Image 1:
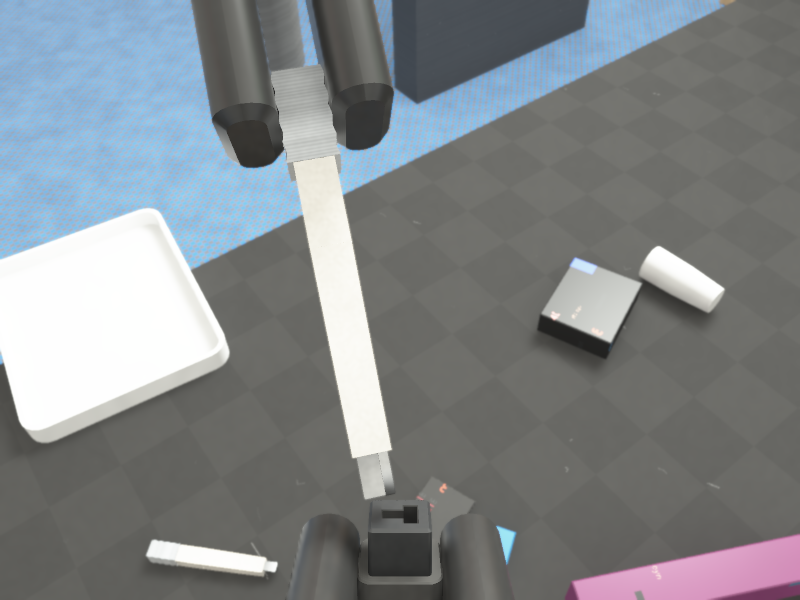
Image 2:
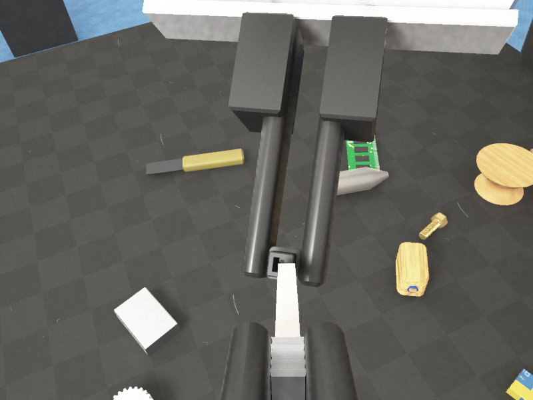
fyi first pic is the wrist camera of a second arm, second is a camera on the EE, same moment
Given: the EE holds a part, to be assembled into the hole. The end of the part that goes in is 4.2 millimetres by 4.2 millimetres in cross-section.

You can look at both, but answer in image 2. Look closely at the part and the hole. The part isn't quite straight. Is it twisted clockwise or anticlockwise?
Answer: anticlockwise
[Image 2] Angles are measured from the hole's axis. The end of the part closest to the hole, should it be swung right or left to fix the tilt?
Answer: It should be swung right.
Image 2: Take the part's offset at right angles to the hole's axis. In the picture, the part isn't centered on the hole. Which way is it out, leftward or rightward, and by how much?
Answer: Rightward, 3 mm
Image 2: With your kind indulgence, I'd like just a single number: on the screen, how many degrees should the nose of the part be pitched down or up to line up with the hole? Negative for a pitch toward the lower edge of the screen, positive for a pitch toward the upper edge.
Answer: -22°
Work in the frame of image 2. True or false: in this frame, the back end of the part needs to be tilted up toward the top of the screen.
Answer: True
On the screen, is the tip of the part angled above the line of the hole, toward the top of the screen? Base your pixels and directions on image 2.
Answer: Yes
